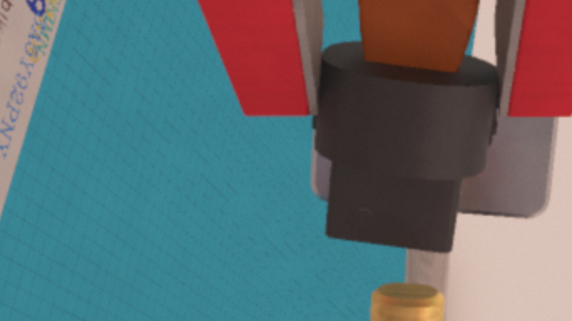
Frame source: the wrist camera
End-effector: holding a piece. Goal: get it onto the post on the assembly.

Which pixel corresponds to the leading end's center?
[392, 226]
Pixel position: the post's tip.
[408, 290]
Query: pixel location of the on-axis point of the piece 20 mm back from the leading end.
[407, 98]
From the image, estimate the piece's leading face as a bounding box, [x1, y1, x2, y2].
[323, 200, 455, 255]
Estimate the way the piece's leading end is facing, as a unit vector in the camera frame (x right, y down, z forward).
[-0.12, 0.92, 0.37]
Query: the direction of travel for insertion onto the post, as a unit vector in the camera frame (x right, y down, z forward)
[-0.05, 0.95, 0.31]
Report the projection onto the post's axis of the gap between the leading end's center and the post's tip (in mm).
6
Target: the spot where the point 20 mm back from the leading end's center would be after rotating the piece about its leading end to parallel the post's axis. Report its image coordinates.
[397, 95]
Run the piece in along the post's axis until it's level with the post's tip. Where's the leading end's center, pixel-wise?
[391, 264]
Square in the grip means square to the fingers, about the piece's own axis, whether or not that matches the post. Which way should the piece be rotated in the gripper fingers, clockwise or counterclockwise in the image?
Counterclockwise
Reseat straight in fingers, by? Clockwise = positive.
-4°
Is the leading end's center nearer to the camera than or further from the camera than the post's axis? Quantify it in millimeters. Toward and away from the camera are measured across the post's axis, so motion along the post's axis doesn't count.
10 mm further
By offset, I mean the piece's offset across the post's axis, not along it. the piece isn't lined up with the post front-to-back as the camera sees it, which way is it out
back, away from the camera
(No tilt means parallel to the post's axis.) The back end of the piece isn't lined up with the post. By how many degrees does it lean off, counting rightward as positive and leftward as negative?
+4°
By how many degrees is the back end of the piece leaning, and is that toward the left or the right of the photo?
4°, toward the right.
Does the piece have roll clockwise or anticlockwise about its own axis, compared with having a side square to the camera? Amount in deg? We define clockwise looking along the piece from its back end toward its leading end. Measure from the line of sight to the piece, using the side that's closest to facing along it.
3 degrees clockwise
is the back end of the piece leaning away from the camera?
no
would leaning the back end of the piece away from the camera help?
yes
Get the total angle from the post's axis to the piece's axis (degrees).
6
